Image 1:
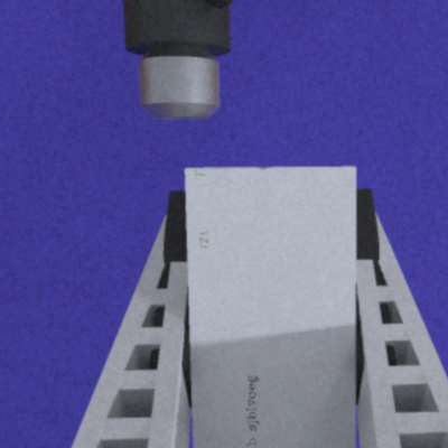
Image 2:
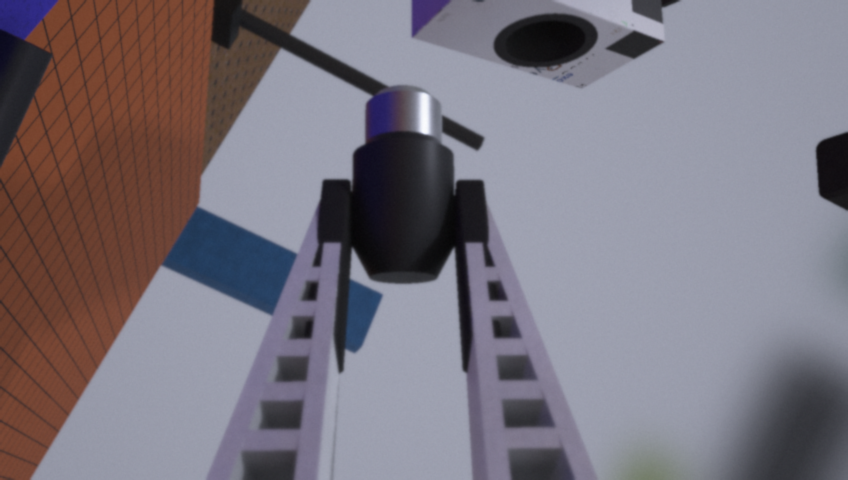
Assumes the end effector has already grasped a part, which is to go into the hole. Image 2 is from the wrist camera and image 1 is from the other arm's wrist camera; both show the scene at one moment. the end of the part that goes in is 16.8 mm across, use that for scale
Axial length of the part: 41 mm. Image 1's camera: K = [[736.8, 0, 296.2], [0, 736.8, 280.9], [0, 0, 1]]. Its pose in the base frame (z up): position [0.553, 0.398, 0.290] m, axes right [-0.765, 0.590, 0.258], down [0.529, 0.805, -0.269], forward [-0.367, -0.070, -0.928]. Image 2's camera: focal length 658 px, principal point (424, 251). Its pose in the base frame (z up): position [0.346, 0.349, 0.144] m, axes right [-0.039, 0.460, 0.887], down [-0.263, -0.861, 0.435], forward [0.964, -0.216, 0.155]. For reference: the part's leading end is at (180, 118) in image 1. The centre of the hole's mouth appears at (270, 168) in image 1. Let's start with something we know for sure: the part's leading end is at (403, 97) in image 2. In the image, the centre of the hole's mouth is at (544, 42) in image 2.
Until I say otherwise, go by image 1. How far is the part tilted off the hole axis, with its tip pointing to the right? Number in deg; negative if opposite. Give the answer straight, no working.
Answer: 0
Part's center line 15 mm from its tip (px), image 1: (178, 45)
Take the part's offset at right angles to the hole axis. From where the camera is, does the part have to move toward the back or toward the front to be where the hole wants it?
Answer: front
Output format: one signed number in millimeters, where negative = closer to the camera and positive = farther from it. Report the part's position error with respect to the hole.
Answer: 26
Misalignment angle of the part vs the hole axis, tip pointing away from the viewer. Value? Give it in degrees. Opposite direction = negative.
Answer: 0
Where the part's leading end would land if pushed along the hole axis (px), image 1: (182, 170)
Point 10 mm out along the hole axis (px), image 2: (547, 84)
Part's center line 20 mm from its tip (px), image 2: (403, 183)
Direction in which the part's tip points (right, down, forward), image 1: [0.01, 0.99, 0.14]
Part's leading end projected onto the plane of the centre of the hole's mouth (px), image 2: (403, 52)
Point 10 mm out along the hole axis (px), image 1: (269, 112)
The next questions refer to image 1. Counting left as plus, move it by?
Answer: -17 mm
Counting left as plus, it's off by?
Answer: 17 mm
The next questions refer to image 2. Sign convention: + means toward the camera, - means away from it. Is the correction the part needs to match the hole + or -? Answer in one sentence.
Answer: The correction is +.
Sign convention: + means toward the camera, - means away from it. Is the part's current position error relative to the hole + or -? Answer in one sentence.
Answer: The error is -.
